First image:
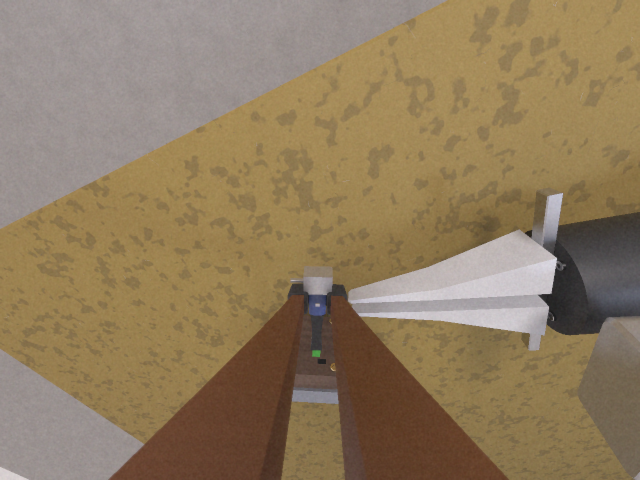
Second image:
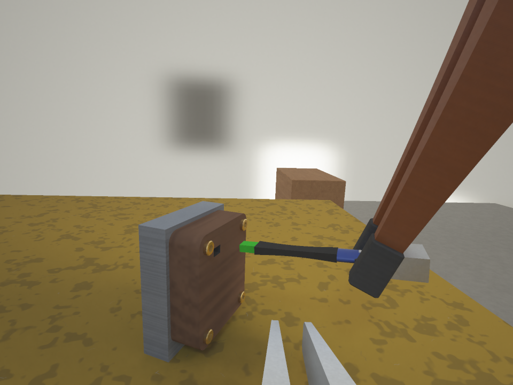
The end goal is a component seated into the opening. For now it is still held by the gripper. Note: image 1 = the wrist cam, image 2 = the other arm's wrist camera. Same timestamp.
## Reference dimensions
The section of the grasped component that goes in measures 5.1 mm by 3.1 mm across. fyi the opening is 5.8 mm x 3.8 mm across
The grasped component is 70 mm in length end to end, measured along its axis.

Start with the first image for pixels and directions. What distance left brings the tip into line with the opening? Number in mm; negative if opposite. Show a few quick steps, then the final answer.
Tip at [316, 354], opening at [321, 361]
Gap along the axis ≈ 9.5 mm
Pushed straight in, it lands at [315, 363]
Its miss has a component of 6.3 px left
Scale that way ≈ 1.48 px/mm
Offset = 6.3 / 1.48 = 4.3 mm
Answer: -4.3

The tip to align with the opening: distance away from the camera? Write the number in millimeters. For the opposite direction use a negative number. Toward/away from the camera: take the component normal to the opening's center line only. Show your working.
The first image: tip at [316, 354], opening at [321, 361]
The second image: tip at [241, 246], opening at [217, 250]
Let g be the gap along the axis, d the offset away from the first image's camera, and s the offset to the right in the first image
s ≈ -4.2 mm
In the first image it looks 3.4 mm out along the axis: 0.58 g + 0.81 d + 0.02 s = 3.4
In the second image it looks 9.9 mm out along the axis: 0.9 g + 0.16 d - 0.41 s = 9.9
Solving: g = 9.5 mm, d = -2.5 mm
Answer: +2.5

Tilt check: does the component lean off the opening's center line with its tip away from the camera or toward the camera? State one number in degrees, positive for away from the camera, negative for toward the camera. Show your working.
If it were straight, the component would be seen about 37° from end-on
It's seen about 32° from end-on
Its back end leans 37 - 32 = 5° toward the camera, so its tip points away from the camera
Answer: +5

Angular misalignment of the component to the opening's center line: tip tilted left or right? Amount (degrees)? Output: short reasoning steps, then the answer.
Tip at [316, 354]
50 mm back along its center line: [317, 300]
If it were straight, that would be at [321, 295]
The difference has a component of 3.3 px left
At about 1.81 px/mm, that's 3.3 / 1.81 = 1.8 mm
Its back end leans asin(1.8 / 50) = 2° that way, so its tip points right
Answer: right, 2 degrees
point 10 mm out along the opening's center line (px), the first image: [322, 351]
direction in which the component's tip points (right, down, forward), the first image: [-0.02, 0.85, 0.53]
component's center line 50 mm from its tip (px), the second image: [365, 257]
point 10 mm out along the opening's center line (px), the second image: [238, 254]
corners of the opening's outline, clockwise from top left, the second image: [213, 248], [220, 244], [220, 252], [213, 257]
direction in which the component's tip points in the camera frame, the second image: [-0.94, -0.02, 0.33]
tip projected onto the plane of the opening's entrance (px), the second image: [221, 242]

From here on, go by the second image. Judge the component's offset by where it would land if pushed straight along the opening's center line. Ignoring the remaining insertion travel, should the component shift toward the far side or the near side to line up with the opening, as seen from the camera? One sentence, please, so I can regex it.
It should shift toward the near side.

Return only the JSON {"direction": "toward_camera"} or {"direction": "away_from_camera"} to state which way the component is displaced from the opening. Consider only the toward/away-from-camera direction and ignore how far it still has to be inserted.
{"direction": "away_from_camera"}
